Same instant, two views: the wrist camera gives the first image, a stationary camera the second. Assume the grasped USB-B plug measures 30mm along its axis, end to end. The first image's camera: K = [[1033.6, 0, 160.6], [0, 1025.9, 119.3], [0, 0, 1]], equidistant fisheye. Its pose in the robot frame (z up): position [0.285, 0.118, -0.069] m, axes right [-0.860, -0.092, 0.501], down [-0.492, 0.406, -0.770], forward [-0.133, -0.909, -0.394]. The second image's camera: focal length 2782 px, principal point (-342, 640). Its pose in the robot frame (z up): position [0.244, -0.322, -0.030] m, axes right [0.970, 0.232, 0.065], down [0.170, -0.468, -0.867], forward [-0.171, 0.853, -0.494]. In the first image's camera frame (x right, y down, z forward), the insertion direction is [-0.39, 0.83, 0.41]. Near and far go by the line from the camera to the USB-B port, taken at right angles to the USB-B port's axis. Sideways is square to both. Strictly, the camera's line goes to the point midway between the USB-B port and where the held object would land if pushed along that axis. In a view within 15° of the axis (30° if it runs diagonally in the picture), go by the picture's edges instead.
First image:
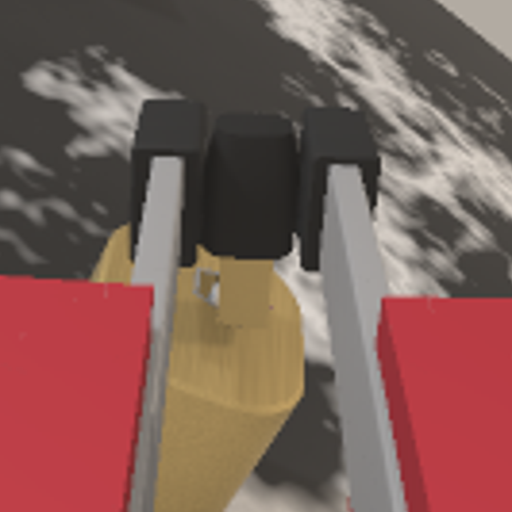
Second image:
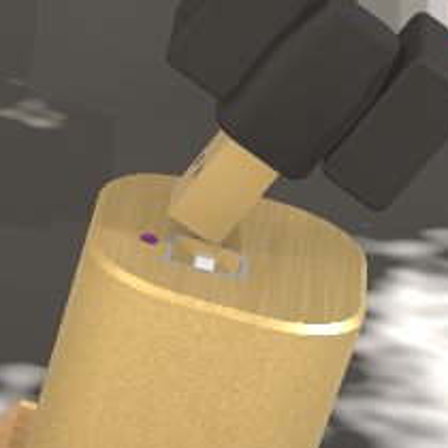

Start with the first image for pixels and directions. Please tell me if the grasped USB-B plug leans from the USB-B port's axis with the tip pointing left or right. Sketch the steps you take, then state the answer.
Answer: Tip at (241, 314)
30 mm back along its center line: (254, 125)
If it were straight, that would be at (336, 147)
The difference has a component of 81.9 px left
At about 7.47 px/mm, that's 81.9 / 7.47 = 11.0 mm
Its back end leans asin(11.0 / 30) = 22° that way, so its tip points right
So: Right

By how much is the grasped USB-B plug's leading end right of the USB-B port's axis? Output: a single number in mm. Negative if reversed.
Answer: +3.9

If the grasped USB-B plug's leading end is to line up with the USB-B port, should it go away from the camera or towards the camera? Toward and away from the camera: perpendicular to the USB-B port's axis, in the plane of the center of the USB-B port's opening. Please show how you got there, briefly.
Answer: The first image: tip at (241, 314), USB-B port at (223, 292)
The second image: tip at (193, 220), USB-B port at (206, 256)
Let g be the gap along the axis, d the offset away from the first image's camera, and s the offset to the right in the first image
s ≈ 3.9 mm
In the first image it looks -1.6 mm out along the axis: 0.86 g + 0.52 d - 0.01 s = -1.6
In the second image it looks 3.6 mm out along the axis: 0.94 g - 0.34 d + 0.07 s = 3.6
Solving: g = 1.5 mm, d = -5.5 mm
So: Away

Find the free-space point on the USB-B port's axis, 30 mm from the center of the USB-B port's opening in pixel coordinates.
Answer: (312, 130)

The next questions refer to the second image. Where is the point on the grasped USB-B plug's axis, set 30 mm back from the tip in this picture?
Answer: (361, 20)

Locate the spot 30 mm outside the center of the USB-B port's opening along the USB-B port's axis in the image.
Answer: (286, 8)

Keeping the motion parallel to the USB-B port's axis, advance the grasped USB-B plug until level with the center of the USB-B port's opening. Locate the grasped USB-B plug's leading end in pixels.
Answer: (190, 231)

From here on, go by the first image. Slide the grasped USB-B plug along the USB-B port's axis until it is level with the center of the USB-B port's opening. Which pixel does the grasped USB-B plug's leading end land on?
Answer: (237, 321)

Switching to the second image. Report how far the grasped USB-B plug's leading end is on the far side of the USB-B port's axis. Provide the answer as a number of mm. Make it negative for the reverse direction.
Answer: +6.2

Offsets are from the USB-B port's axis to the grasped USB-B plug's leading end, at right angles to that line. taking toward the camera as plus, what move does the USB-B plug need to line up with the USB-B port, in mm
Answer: +6.2 mm
